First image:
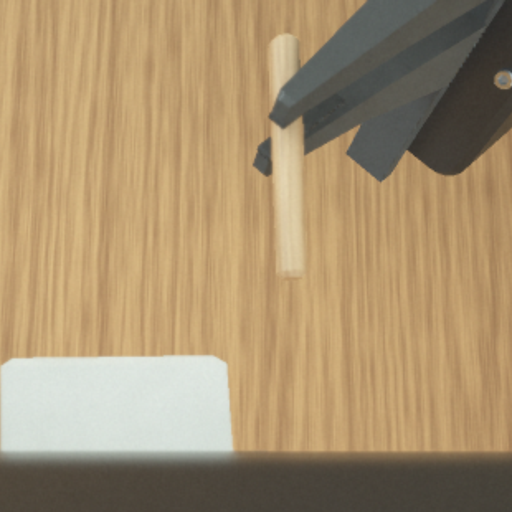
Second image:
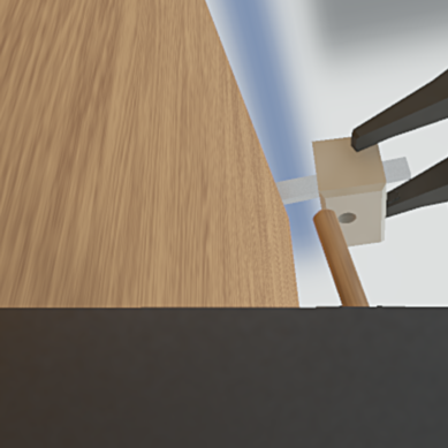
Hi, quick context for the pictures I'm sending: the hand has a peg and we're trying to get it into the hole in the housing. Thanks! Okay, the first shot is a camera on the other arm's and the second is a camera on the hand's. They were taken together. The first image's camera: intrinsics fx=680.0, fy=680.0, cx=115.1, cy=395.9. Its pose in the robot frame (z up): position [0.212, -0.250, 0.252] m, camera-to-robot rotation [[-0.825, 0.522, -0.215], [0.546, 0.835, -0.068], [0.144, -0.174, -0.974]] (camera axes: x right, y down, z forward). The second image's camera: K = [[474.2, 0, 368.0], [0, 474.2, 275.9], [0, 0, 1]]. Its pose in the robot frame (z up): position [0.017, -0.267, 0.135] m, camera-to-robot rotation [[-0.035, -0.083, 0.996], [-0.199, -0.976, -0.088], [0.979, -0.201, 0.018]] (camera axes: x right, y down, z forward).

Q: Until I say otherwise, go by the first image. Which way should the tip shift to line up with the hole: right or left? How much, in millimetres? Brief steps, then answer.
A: Tip at (292, 278), hole at (127, 374)
Gap along the axis ≈ 21.1 mm
Pushed straight in, it lands at (301, 380)
Its miss has a component of 173.5 px right
Scale that way ≈ 5.42 px/mm
Offset = 173.5 / 5.42 = 32.0 mm
So: left, 32.0 mm
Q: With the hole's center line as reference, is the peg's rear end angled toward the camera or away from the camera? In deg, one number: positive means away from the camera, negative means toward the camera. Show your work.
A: Tip at (292, 278)
30 mm back along its center line: (286, 130)
If it were straight, that would be at (279, 143)
The difference has a component of 13.9 px toward the camera
At about 2.77 px/mm, that's 13.9 / 2.77 = 5.0 mm
Its rear end leans asin(5.0 / 30) = 10° that way, so its tip points away from the camera
So: -10
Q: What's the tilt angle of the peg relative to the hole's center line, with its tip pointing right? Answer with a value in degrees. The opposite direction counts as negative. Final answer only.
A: -2
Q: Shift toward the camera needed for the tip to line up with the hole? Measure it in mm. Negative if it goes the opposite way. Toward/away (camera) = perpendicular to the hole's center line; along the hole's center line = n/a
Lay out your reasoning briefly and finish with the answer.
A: The first image: tip at (292, 278), hole at (127, 374)
The second image: tip at (322, 213), hole at (347, 218)
Let g be the gap along the axis, d the offset away from the first image's camera, and s the offset to the right in the first image
s ≈ 32.0 mm
In the first image it looks 17.9 mm out along the axis: 0.97 g - 0.23 d + 0.03 s = 17.9
In the second image it looks -6.0 mm across the axis (right is positive): -0.96 d + 0.28 s = -6.0
Solving: g = 21.2 mm, d = 15.6 mm
So: 15.6
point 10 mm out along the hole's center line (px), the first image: (125, 321)
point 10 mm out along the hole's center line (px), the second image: (351, 242)
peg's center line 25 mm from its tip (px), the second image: (352, 296)
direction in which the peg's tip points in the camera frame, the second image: [-0.32, -0.85, 0.43]
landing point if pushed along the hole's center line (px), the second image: (314, 151)
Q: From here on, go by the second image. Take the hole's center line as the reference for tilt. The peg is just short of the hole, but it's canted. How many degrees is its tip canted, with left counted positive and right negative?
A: +10°
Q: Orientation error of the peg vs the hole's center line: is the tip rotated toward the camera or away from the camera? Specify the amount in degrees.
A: toward, 1°
